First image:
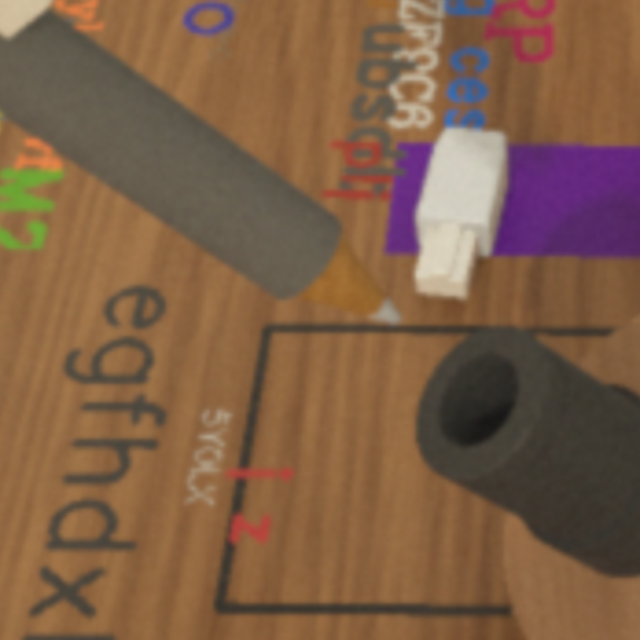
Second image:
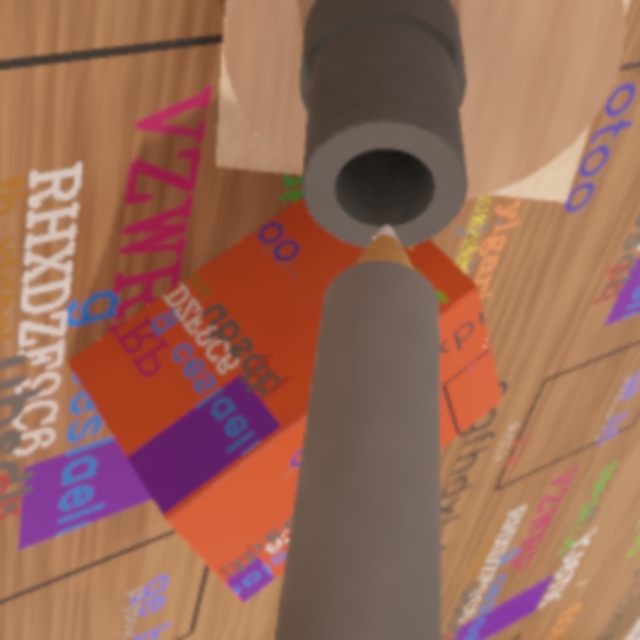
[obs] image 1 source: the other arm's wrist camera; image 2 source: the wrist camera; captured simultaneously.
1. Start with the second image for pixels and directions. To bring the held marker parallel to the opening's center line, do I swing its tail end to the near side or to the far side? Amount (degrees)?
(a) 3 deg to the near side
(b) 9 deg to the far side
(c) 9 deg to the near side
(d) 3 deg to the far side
b
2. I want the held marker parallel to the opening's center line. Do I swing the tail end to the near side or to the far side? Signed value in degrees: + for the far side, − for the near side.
+9
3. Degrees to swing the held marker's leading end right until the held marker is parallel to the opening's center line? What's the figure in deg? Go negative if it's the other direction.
-3
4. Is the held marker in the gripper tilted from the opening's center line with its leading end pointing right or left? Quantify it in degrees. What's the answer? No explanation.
Right, 3 deg
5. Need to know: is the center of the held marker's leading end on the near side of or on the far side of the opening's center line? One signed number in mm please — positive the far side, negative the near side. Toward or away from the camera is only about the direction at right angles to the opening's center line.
-8
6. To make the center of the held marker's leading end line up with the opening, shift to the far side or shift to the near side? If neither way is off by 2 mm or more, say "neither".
Far side
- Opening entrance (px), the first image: (478, 399)
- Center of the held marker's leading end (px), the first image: (397, 319)
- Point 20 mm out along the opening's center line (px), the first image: (403, 354)
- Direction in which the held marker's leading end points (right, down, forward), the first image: [0.63, 0.54, 0.57]
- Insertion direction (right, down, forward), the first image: [0.56, 0.46, 0.69]
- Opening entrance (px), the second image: (384, 188)
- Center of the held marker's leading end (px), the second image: (386, 229)
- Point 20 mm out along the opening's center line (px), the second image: (386, 266)
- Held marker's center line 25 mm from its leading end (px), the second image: (379, 326)
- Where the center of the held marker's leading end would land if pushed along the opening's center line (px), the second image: (385, 153)
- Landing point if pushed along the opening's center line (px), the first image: (470, 365)
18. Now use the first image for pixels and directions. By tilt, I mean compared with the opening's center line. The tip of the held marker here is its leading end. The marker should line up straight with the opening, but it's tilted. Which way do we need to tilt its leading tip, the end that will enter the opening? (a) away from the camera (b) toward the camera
a
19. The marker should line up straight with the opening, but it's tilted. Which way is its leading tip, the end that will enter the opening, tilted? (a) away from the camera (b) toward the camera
b
